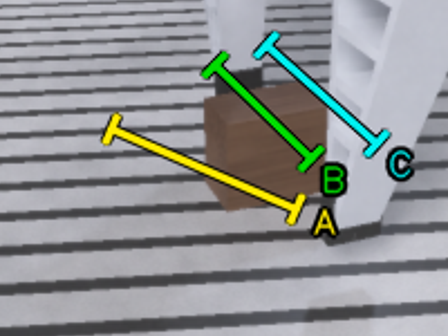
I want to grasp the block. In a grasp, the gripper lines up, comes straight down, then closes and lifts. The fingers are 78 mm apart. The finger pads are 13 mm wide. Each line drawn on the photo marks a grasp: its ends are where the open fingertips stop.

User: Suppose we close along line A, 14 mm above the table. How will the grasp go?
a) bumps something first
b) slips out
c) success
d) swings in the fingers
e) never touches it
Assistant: b
